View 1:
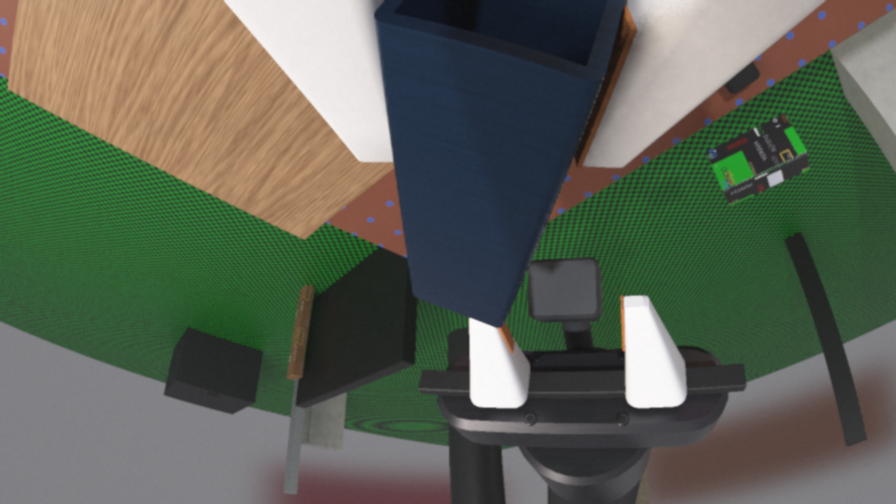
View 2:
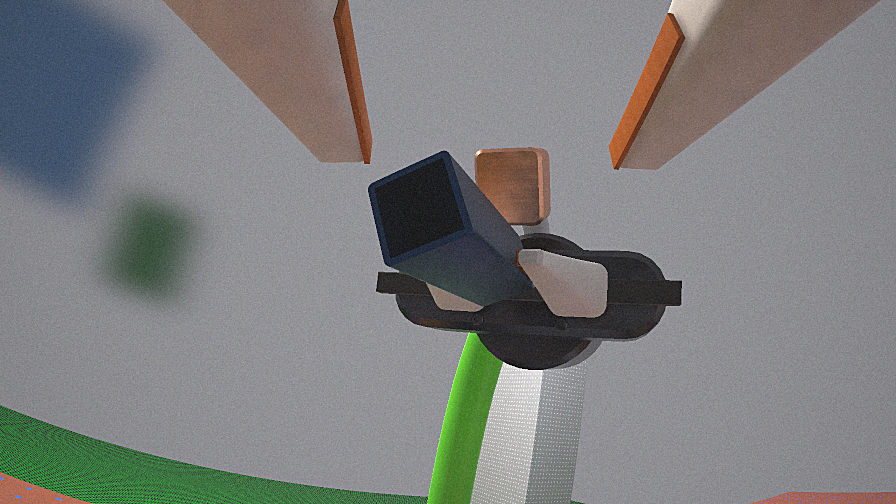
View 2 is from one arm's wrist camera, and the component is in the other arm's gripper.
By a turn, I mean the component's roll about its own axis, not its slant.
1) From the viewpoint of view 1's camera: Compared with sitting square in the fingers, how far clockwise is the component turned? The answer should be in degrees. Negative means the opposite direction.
22.0
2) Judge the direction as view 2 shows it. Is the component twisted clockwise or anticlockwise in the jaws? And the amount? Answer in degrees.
Anticlockwise, 22.0 degrees
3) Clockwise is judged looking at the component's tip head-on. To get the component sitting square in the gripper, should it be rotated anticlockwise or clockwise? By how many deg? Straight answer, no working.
Clockwise, 22.0 degrees
